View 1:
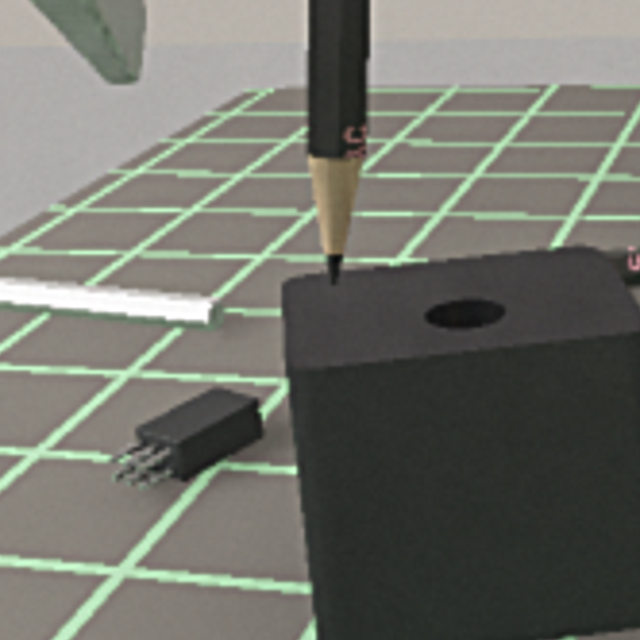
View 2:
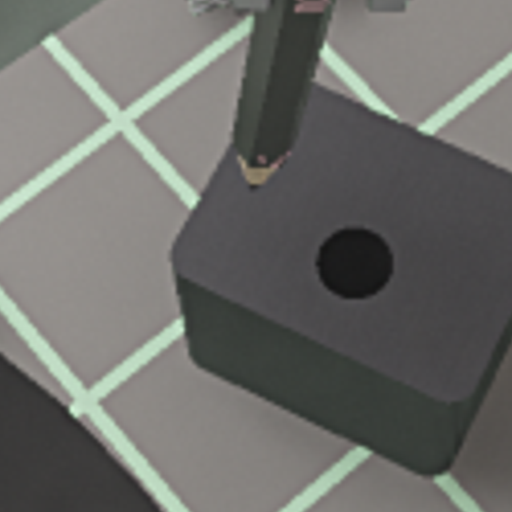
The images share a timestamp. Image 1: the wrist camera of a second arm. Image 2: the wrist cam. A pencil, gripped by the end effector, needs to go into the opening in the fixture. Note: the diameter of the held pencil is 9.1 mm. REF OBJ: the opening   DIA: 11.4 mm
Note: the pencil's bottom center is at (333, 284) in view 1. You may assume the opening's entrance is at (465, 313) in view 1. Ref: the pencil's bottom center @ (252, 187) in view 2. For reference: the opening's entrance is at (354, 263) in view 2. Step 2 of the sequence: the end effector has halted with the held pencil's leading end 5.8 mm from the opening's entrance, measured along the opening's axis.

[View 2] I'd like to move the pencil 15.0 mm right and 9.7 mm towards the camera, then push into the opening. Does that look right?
No. Tilt the pencil's rear end 6° left and 3° away from the camera, pivoting on its bottom. Then make that move, and slide it straight in.
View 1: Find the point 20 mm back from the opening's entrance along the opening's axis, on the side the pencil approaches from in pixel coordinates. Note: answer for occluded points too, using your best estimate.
(455, 176)
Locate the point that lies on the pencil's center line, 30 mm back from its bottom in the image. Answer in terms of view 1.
(337, 70)
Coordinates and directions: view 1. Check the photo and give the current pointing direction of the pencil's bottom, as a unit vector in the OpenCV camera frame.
[-0.04, 0.96, 0.29]
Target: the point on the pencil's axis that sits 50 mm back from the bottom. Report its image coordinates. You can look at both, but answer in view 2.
(285, 47)
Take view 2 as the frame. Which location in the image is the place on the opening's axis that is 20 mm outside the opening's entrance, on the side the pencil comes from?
(358, 213)
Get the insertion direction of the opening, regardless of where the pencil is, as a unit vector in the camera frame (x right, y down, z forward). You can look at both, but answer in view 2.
[0.00, 0.38, 0.93]
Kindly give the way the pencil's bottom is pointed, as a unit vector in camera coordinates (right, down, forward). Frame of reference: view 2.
[-0.11, 0.34, 0.94]
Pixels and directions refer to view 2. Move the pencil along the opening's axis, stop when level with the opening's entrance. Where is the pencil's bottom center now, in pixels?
(253, 202)
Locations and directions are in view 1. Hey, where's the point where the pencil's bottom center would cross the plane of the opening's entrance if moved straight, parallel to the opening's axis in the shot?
(337, 323)
